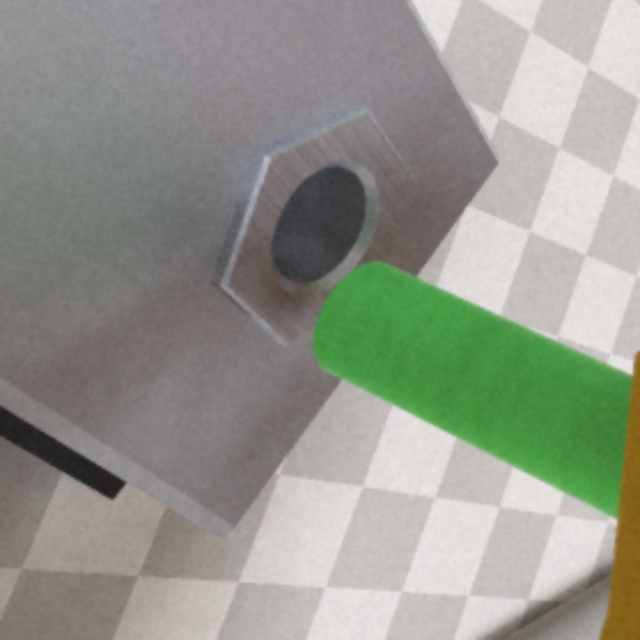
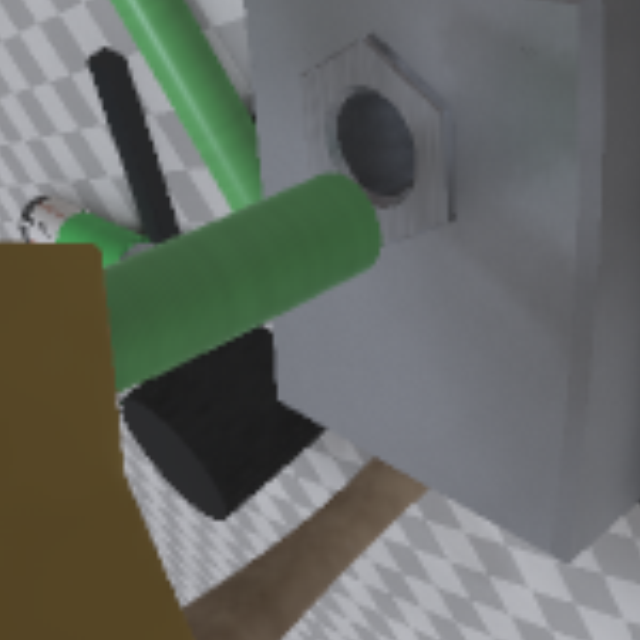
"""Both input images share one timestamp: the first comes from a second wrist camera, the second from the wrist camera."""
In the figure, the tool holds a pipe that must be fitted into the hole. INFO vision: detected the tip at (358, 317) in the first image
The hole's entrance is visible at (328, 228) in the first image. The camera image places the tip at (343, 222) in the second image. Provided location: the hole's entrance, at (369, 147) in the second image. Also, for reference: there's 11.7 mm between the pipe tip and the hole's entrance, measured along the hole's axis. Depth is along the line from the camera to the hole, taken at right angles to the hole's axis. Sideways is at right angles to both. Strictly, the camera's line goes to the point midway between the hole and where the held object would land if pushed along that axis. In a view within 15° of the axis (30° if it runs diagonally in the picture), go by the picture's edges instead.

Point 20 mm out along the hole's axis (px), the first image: (482, 297)
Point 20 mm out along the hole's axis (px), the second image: (234, 206)
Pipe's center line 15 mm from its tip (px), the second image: (231, 275)
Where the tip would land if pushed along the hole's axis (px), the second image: (418, 185)
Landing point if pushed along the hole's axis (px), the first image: (268, 274)

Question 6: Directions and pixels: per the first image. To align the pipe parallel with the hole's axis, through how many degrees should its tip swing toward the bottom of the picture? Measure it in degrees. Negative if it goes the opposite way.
0

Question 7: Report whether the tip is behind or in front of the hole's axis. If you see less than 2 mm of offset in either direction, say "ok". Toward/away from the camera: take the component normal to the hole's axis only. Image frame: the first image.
In front

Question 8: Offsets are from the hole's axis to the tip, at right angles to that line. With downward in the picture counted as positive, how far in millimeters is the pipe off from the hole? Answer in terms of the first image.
+6.5 mm

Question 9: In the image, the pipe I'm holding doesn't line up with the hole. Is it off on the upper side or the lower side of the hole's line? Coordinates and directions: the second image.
lower
